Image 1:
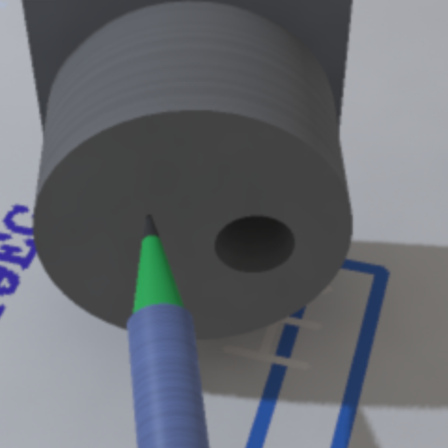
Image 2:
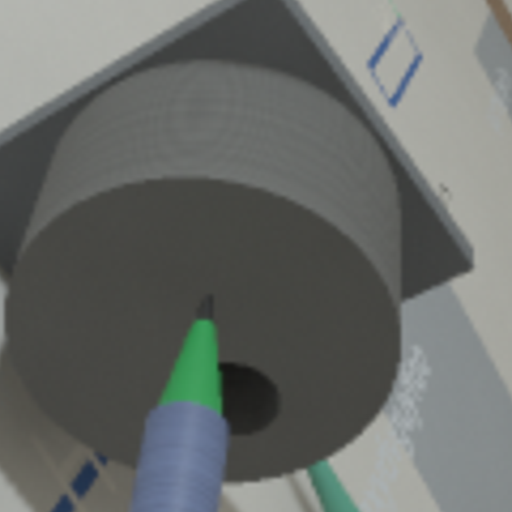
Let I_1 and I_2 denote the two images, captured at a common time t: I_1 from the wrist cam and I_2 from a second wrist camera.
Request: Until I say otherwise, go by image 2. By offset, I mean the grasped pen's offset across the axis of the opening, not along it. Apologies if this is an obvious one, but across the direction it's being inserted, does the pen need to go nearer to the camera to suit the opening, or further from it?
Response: further
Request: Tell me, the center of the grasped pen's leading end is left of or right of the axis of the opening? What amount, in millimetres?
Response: 5.2 mm left
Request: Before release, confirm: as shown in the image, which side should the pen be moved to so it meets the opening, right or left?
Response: Right
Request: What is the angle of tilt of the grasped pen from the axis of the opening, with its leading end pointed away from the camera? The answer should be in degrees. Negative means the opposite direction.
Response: -7
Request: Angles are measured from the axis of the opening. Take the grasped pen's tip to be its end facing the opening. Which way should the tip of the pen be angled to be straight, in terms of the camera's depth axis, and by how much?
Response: Away from the camera, 7°
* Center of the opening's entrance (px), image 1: (254, 244)
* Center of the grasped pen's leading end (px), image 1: (148, 216)
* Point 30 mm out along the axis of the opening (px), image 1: (264, 381)
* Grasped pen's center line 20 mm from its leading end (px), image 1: (158, 311)
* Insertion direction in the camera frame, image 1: [-0.02, -0.73, 0.68]
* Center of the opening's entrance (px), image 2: (231, 400)
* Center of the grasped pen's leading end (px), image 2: (208, 297)
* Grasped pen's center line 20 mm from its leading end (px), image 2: (189, 413)
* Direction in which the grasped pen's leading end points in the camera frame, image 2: [0.17, -0.74, 0.65]
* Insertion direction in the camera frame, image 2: [0.17, -0.65, 0.74]
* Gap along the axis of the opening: 1.7 mm
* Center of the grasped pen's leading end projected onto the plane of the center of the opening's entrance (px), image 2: (209, 289)
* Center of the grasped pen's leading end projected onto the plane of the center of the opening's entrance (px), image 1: (149, 209)
